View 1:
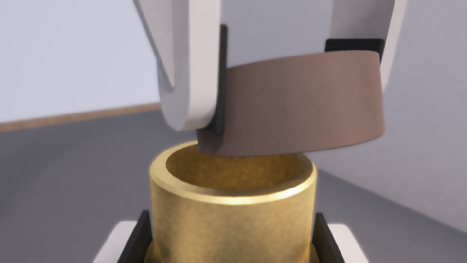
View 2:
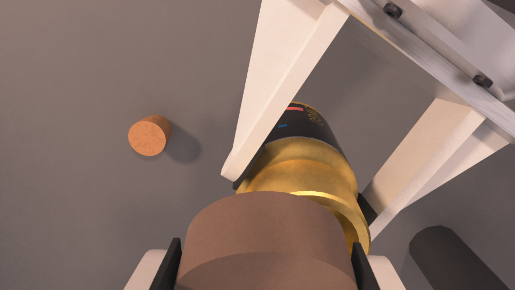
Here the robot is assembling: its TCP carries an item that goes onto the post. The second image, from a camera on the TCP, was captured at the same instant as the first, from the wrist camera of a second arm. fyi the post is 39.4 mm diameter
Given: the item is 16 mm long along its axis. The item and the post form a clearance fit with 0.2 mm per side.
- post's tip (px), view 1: (233, 159)
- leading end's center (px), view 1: (285, 138)
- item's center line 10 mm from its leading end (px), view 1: (281, 98)
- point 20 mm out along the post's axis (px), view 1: (234, 76)
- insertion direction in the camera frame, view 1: [-0.01, 0.97, 0.26]
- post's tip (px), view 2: (304, 248)
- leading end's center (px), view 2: (264, 244)
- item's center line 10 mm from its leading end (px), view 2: (265, 279)
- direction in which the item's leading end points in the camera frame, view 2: [0.01, -0.60, 0.80]
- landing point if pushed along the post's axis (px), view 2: (265, 232)
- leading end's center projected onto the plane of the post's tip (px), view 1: (284, 157)

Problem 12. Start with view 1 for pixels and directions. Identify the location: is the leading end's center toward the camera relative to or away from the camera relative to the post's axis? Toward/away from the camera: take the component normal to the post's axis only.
away

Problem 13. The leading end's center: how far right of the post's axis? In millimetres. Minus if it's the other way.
12.6

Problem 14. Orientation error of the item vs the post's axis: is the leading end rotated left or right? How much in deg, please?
right, 9 degrees

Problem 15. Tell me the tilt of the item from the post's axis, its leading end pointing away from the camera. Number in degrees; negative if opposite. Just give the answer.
-10

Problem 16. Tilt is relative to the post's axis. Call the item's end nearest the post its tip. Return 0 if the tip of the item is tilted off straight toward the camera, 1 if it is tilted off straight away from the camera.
0
